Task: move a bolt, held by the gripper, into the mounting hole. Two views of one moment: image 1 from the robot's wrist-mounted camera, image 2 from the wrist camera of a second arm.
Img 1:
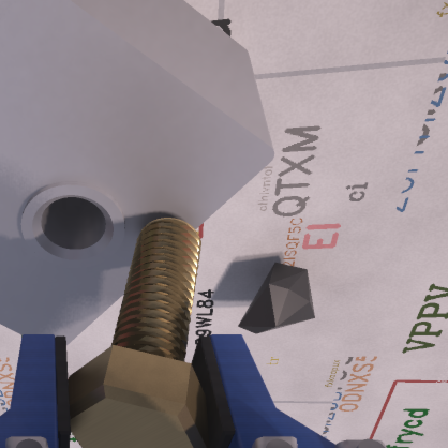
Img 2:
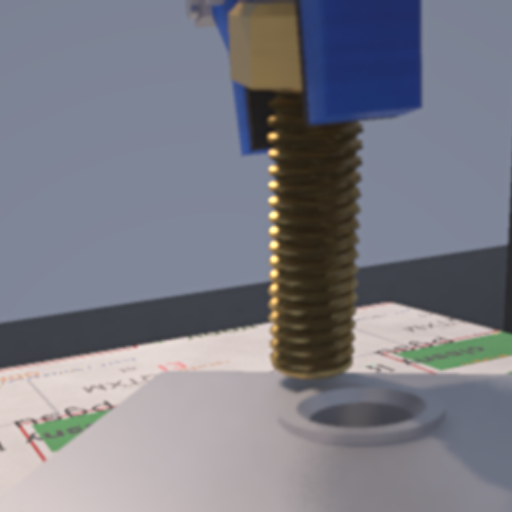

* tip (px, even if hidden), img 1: [169, 241]
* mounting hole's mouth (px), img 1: [72, 229]
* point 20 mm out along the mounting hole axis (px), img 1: [65, 282]
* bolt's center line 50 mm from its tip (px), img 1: [138, 399]
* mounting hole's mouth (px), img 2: [360, 406]
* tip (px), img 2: [311, 363]
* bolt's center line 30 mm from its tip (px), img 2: [314, 198]
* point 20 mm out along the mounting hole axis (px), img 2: [359, 281]
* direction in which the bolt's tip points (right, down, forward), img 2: [0.04, 0.86, 0.51]
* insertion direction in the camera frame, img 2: [0.08, 0.92, 0.38]
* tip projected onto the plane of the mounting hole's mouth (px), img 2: [311, 369]
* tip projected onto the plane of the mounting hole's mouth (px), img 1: [169, 238]

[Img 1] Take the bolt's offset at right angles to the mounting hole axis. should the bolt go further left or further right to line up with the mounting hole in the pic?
further left

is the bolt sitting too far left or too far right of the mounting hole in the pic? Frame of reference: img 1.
too far right

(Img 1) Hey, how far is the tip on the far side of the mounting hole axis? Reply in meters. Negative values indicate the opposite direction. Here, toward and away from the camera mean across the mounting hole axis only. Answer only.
0.0022

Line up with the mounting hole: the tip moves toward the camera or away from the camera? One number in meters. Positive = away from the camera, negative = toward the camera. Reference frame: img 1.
-0.0022

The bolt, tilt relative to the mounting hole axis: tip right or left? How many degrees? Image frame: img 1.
right, 8°

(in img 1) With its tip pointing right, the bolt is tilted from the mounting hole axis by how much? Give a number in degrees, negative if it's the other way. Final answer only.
8

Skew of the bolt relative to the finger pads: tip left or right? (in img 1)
right
